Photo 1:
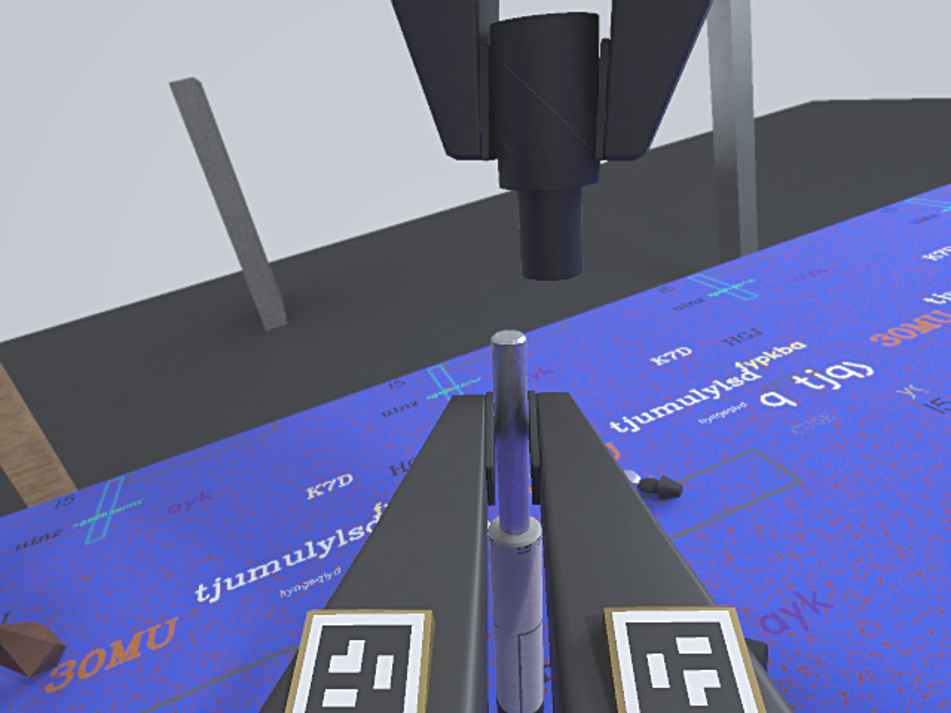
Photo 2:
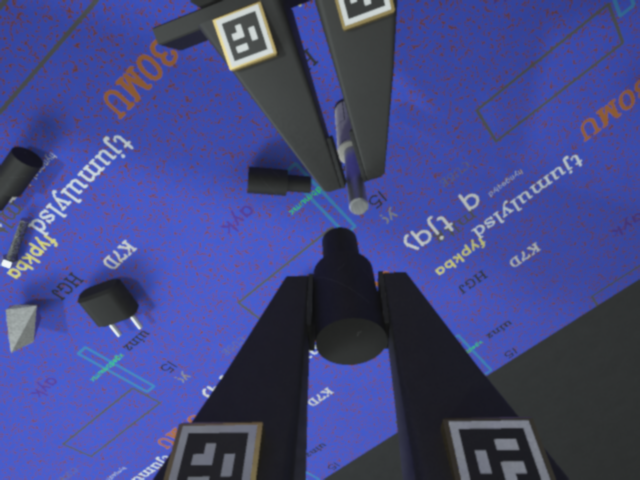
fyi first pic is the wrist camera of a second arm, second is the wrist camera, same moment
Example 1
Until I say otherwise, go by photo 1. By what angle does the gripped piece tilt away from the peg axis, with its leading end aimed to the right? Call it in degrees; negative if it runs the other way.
2

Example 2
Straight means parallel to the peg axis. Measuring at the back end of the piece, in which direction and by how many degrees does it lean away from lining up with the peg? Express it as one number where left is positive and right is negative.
+2°

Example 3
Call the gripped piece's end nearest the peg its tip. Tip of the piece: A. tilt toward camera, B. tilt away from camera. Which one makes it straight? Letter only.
B

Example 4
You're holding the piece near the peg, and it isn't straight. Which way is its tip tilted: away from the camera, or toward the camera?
toward

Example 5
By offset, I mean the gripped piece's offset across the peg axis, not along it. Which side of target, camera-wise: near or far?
Far.

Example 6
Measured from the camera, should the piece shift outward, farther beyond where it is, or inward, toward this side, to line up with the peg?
Inward
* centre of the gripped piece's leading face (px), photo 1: (552, 273)
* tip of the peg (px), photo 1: (508, 335)
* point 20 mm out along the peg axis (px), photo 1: (505, 237)
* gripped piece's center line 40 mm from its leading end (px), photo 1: (544, 53)
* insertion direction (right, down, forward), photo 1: [0.05, 0.92, 0.39]
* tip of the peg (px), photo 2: (358, 207)
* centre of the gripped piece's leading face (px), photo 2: (339, 240)
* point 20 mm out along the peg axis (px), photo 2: (363, 239)
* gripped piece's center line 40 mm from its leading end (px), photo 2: (349, 327)
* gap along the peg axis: 11.5 mm
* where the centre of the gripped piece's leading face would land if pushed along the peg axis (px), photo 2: (338, 223)
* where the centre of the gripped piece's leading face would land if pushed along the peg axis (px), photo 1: (552, 326)

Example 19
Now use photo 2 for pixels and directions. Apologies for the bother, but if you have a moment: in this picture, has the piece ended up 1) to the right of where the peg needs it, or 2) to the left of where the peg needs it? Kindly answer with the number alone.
2

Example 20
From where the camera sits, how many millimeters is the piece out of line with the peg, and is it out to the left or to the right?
8.1 mm, to the left
